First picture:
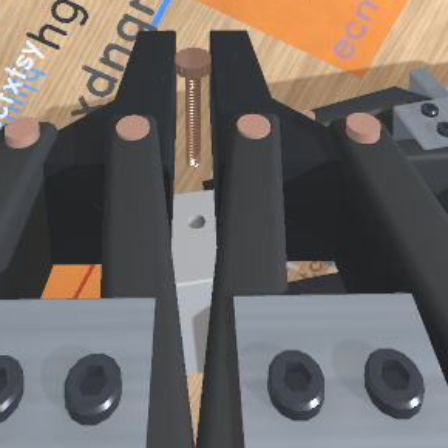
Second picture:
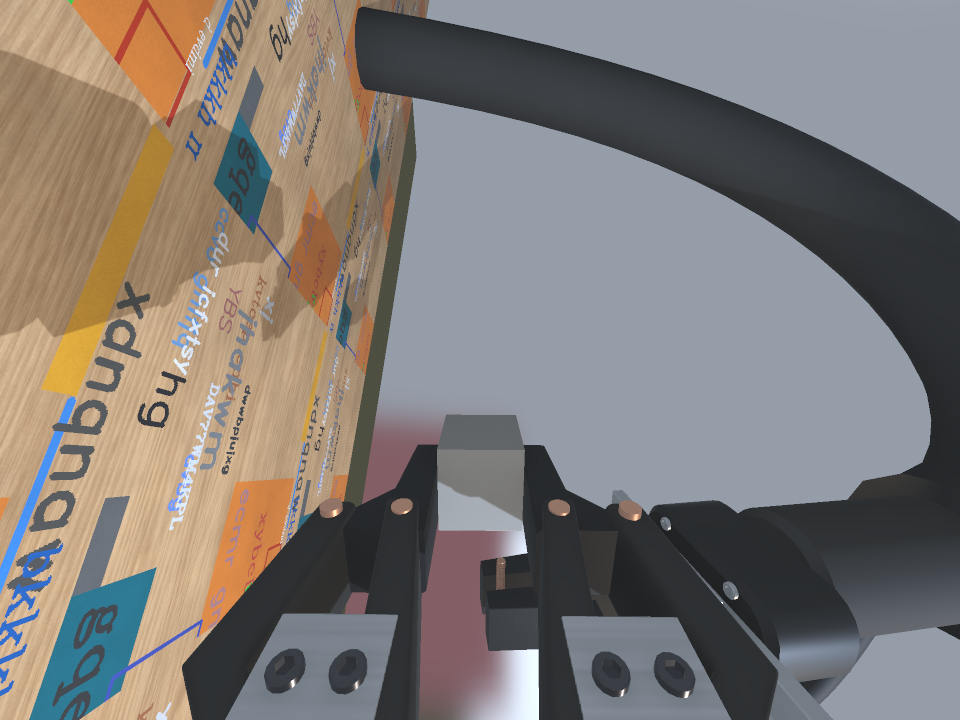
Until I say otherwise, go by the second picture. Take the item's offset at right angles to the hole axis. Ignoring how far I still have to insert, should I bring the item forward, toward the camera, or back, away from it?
I should bring it forward.

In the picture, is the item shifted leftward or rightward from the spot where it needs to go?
It's shifted rightward.

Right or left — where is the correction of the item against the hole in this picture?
Left

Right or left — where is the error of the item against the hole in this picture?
Right
